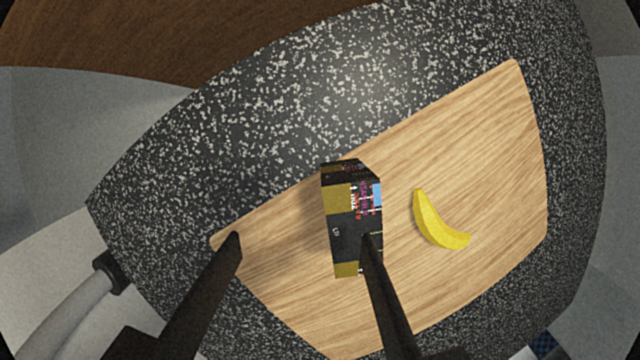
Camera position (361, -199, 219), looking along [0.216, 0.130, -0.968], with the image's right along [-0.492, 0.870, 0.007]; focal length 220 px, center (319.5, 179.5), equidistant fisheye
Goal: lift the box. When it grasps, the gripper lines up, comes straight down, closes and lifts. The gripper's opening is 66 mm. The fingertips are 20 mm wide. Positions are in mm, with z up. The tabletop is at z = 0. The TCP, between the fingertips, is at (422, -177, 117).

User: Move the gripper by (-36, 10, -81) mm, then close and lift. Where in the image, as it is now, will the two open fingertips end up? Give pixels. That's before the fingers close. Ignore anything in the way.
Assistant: (298, 168) and (375, 169)

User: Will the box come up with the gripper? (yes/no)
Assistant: yes

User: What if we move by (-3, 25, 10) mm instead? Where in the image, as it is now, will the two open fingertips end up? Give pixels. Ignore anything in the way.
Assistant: (280, 272) and (403, 269)

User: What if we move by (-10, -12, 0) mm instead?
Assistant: (228, 221) and (352, 223)
